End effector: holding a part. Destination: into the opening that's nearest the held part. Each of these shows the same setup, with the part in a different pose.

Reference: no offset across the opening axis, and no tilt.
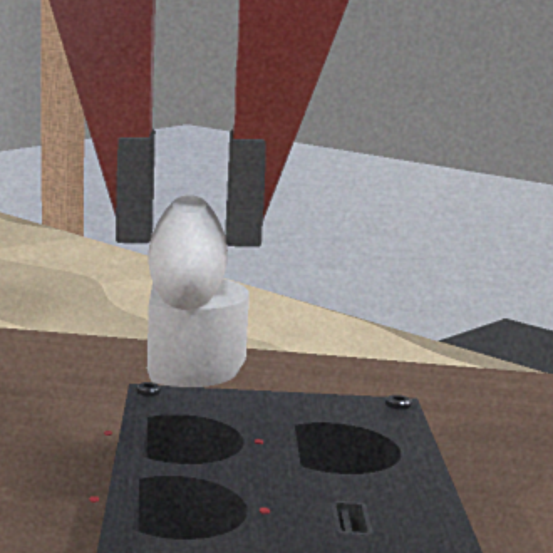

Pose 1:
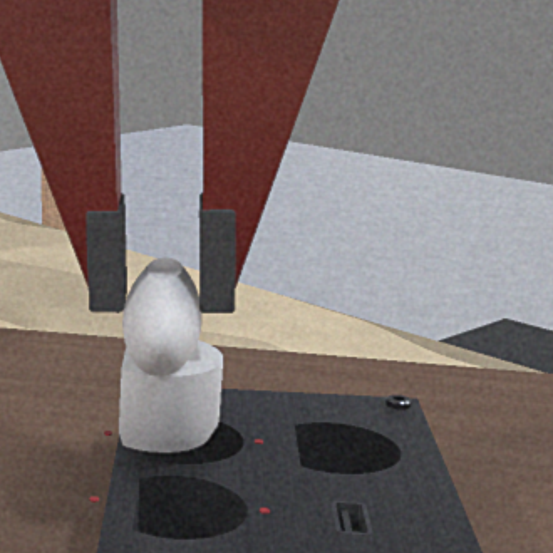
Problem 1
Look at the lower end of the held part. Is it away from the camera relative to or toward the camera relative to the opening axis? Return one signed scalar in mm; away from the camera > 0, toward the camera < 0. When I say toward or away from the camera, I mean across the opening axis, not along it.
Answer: -6.4
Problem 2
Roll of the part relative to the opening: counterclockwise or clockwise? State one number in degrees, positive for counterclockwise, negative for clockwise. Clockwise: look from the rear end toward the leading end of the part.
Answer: 0
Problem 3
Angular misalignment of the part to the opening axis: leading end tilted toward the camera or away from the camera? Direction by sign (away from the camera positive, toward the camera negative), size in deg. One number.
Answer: 0
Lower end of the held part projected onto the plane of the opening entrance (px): [155, 447]
